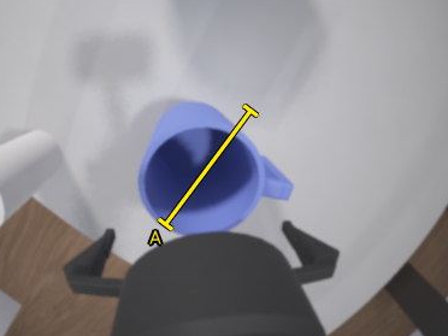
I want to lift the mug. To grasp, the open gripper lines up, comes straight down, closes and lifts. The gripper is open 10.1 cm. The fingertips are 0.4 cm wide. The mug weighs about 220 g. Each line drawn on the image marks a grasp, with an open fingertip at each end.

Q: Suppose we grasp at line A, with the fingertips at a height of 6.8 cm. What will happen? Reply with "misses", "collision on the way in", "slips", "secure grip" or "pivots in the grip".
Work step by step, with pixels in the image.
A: Open fingertips: (165, 224) and (250, 110)
Way in: clear.
The fingers overlap it by 3.0 cm from their tips.
Width at the pads: 7.1 cm
Once gripped, the pads press on it head-on.
Weight: about 220 g
Center of mass: (204, 156), 0.7 cm horizontally from the middle of where it's gripped
The pads can hold that.
Answer: secure grip
